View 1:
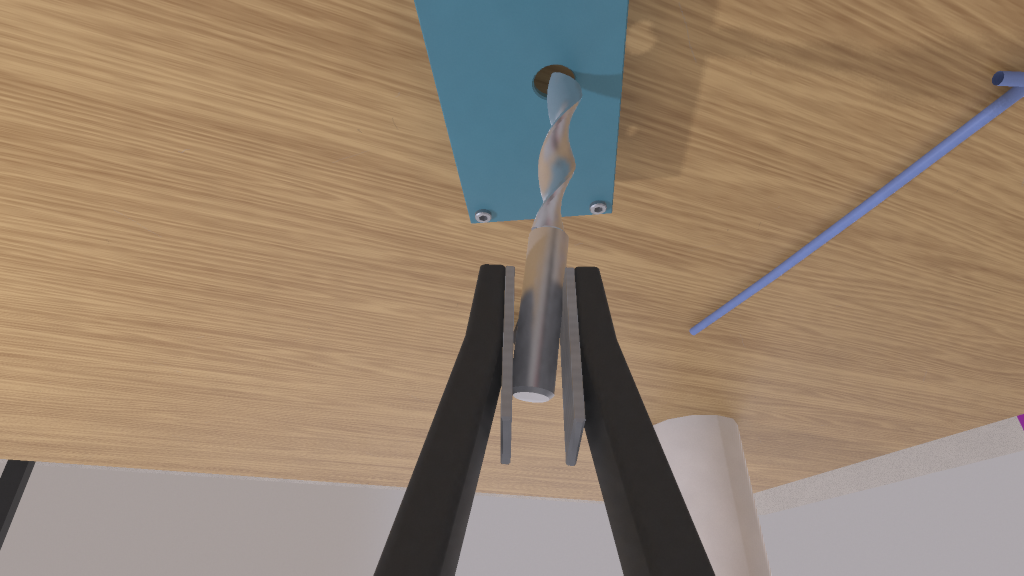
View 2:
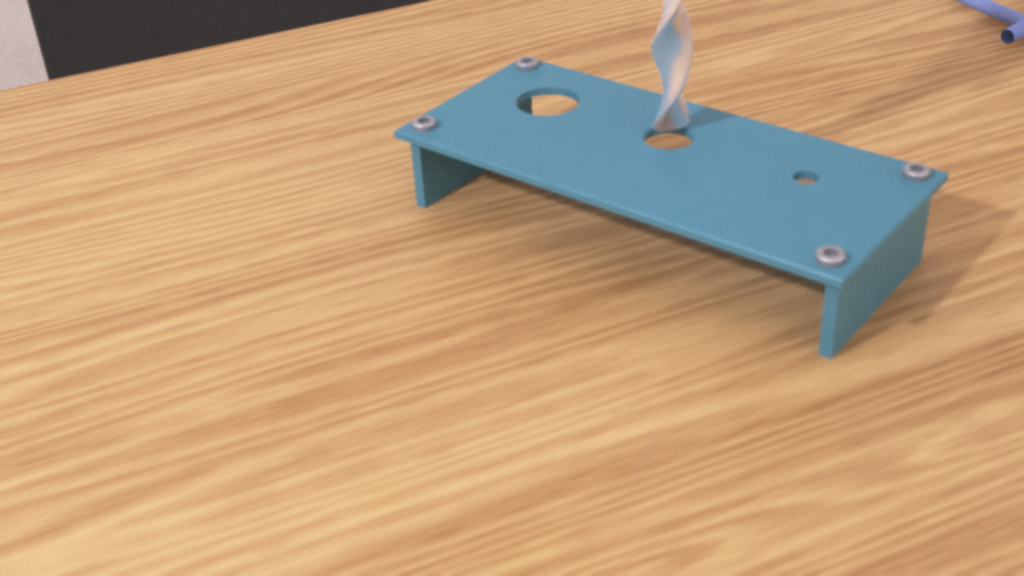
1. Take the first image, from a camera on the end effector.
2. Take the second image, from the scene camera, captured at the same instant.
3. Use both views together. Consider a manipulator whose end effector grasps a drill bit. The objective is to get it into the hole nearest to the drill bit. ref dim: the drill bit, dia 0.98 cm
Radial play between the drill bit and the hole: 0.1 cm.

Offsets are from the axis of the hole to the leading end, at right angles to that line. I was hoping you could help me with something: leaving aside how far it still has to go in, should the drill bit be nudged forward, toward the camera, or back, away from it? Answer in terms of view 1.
back
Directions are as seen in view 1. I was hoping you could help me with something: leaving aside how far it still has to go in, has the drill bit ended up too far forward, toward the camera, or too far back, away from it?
forward
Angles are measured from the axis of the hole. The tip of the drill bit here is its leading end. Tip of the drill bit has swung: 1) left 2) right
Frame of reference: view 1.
2
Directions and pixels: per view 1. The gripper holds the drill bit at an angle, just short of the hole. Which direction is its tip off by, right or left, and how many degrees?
Right, 9 degrees
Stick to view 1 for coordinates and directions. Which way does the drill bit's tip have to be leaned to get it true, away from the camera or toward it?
Away
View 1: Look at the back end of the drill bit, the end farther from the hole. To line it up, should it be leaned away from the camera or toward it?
Toward it
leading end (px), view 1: [566, 81]
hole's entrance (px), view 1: [554, 83]
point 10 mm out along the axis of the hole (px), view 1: [556, 107]
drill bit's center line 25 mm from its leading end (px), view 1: [558, 152]
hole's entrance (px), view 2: [668, 136]
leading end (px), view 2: [671, 124]
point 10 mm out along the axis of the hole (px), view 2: [669, 99]
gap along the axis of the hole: 2 mm
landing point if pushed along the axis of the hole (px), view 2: [671, 130]
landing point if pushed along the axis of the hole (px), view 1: [565, 78]
